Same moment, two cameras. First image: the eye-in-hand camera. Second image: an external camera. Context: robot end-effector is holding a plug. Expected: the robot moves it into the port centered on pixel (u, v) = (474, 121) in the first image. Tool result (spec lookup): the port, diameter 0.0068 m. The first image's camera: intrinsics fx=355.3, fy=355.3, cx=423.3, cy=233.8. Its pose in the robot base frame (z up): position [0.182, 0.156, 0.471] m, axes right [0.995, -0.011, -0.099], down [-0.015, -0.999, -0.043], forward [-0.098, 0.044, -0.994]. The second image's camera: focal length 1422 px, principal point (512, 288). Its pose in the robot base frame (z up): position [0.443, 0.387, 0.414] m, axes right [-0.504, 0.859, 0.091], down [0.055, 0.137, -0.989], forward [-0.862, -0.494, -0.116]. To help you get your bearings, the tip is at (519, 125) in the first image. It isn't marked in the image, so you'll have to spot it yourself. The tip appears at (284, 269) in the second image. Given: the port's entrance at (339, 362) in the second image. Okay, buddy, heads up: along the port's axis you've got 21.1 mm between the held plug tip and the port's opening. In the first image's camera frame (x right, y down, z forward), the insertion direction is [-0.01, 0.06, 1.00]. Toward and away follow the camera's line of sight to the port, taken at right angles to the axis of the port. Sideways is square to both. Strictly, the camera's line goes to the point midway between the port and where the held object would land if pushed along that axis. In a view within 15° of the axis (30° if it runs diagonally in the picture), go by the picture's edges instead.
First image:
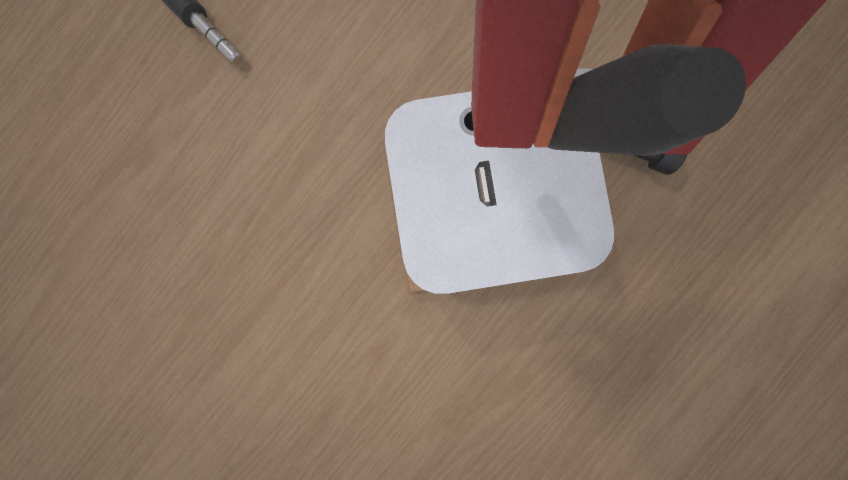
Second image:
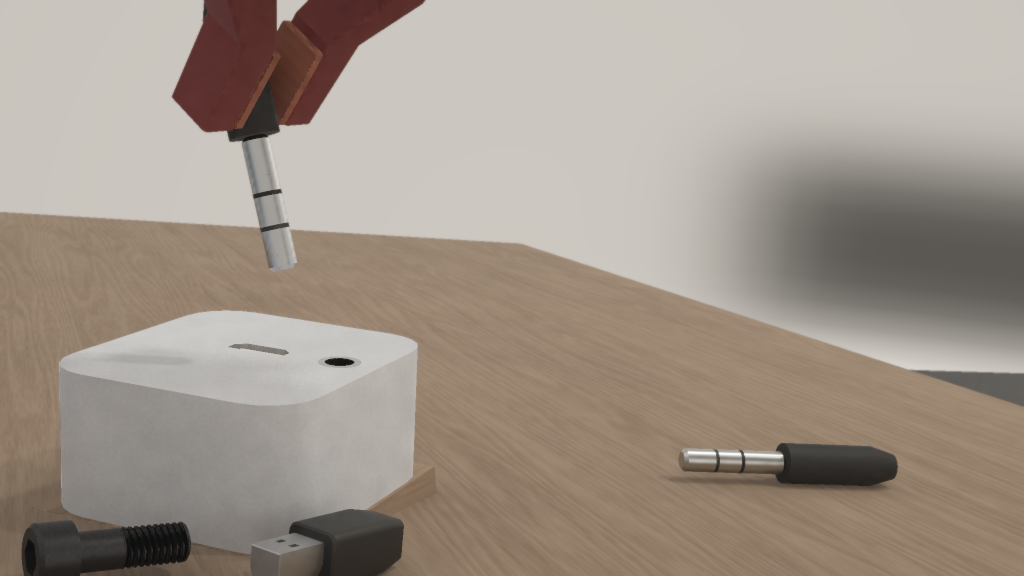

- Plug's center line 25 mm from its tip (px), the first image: (552, 119)
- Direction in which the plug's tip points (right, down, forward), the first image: [0.01, -0.25, 0.97]
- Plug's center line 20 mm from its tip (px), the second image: (264, 180)
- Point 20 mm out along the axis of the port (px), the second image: (341, 275)
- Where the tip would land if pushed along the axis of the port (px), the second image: (282, 362)
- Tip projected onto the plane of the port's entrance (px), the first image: (501, 149)

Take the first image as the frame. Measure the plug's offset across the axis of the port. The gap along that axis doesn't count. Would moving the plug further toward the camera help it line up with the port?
No

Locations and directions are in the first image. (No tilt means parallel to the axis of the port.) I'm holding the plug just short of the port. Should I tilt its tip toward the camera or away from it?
Toward the camera.

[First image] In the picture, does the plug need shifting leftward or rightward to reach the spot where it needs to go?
It needs shifting leftward.

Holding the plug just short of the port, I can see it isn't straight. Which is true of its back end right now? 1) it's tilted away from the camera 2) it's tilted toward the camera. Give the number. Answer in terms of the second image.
1

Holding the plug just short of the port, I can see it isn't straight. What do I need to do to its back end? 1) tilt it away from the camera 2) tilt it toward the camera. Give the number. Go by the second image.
2

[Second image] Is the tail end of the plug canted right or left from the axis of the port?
Left

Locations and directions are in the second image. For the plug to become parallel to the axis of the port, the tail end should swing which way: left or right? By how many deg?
13° right
